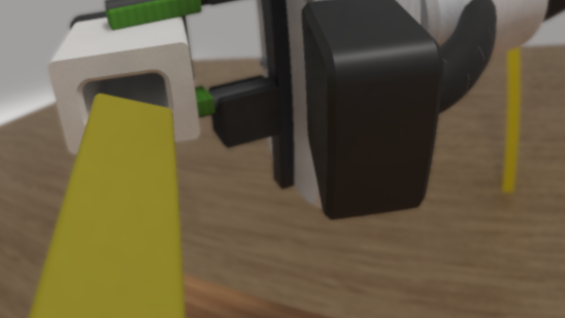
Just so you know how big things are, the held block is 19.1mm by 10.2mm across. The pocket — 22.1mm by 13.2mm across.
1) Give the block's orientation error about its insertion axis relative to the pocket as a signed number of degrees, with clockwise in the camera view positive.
22°
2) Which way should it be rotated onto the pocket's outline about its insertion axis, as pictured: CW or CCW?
CCW
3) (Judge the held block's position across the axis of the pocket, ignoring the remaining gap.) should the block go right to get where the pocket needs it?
no
